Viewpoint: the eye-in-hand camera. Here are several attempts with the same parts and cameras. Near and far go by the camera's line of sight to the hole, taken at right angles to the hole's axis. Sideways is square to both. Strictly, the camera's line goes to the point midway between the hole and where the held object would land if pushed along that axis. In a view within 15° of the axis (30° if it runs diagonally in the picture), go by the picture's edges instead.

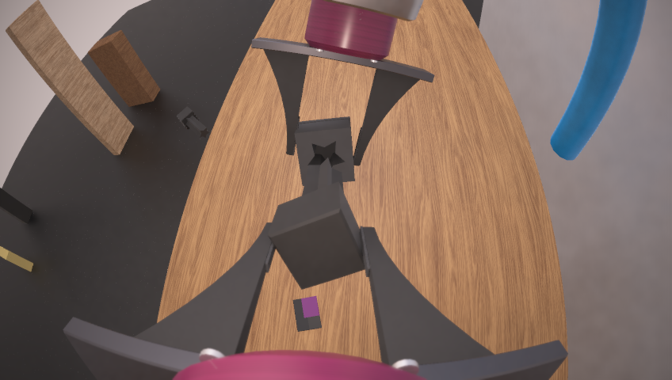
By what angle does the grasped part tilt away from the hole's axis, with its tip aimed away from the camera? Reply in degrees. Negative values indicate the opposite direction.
3

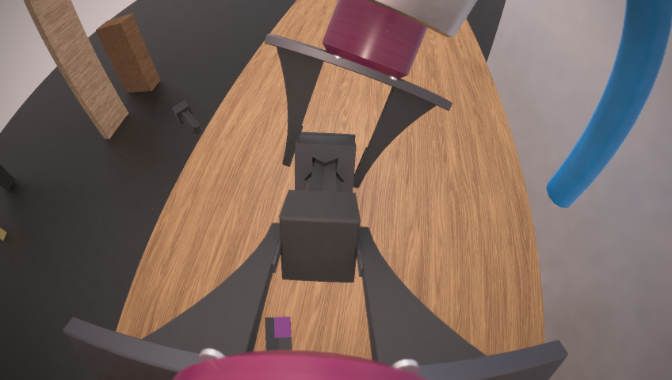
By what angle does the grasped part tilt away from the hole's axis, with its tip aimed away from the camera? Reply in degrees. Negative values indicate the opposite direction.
0

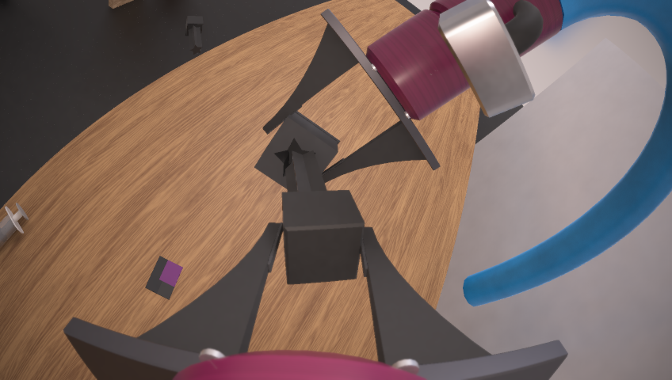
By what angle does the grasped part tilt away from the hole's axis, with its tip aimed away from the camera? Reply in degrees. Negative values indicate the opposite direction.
-3

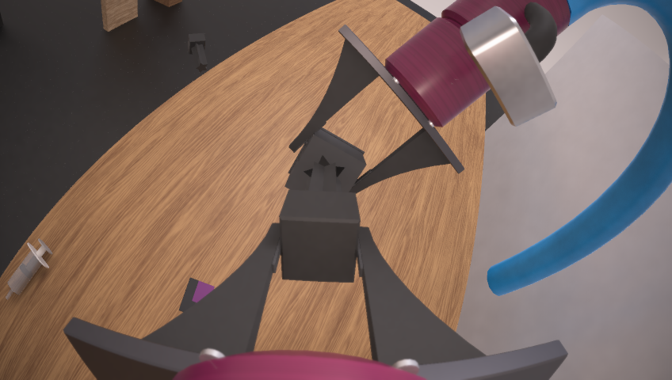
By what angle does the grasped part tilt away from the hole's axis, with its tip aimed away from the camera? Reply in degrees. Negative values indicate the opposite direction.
0
